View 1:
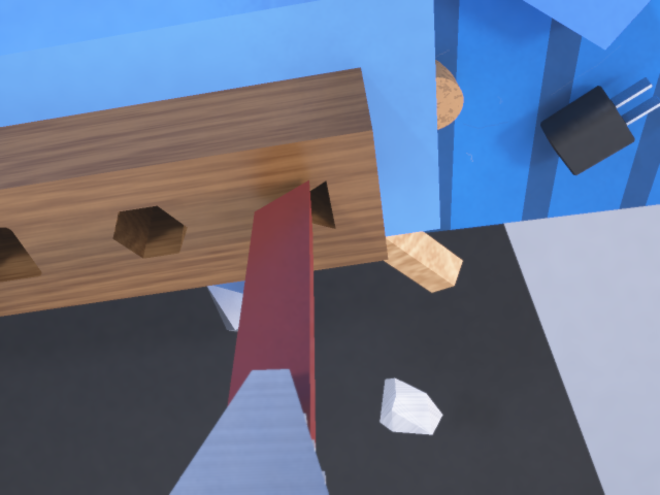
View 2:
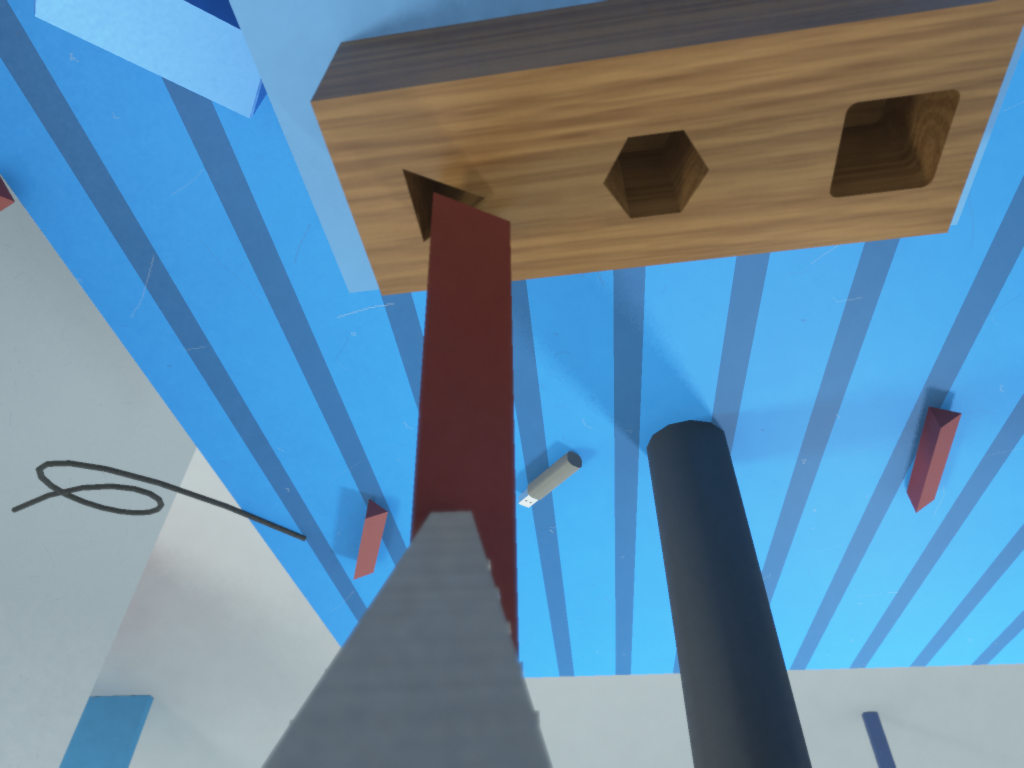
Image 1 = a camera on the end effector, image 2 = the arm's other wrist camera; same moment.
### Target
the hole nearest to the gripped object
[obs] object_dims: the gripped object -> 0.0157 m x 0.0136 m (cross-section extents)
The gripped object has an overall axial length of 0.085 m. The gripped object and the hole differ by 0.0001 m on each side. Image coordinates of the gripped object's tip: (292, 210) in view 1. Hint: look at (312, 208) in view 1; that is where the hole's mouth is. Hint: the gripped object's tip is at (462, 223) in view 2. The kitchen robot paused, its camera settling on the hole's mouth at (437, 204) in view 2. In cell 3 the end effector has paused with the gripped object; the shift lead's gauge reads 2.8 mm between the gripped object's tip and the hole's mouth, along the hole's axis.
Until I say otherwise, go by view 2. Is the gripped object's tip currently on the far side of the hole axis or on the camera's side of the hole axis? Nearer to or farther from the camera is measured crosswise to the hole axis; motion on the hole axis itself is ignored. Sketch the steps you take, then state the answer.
View 2: leading end at (462, 223), hole at (437, 204)
View 1: leading end at (292, 210), hole at (312, 208)
Let g be the gap along the axis, d the offset away from view 2's camera, and s the offset to the right in view 2
s ≈ 5.2 mm
In view 2 it looks 2.5 mm out along the axis: 0.53 g + 0.85 d - 0.03 s = 2.5
In view 1 it looks 0.1 mm out along the axis: 0.67 g - 0.73 d - 0.16 s = 0.1
Solving: g = 2.9 mm, d = 1.3 mm
Answer: far side

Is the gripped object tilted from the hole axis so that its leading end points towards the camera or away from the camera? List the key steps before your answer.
Leading end at (462, 223)
50 mm back along its center line: (454, 462)
If it were straight, that would be at (438, 424)
The difference has a component of 41.1 px away from the camera
At about 4.33 px/mm, that's 41.1 / 4.33 = 9.5 mm
Its tail end leans asin(9.5 / 50) = 11° that way, so its leading end points towards the camera
Answer: towards

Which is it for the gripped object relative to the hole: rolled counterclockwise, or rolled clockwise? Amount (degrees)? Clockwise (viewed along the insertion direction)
clockwise, 7 degrees

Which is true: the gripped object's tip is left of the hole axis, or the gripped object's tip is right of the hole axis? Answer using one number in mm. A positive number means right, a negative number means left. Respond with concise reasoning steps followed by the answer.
Leading end at (462, 223), hole at (437, 204)
Gap along the axis ≈ 2.8 mm
Pushed straight in, it lands at (463, 214)
Its miss has a component of 27.6 px right
Scale that way ≈ 5.27 px/mm
Offset = 27.6 / 5.27 = 5.2 mm
Answer: 5.2

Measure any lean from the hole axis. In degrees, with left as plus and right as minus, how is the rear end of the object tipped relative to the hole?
-4°

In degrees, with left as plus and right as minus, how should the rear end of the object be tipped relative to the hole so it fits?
+4°
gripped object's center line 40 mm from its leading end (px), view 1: (287, 319)
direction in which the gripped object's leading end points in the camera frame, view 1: [-0.03, -0.56, 0.83]
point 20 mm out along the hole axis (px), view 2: (426, 267)
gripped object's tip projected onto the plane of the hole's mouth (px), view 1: (292, 202)
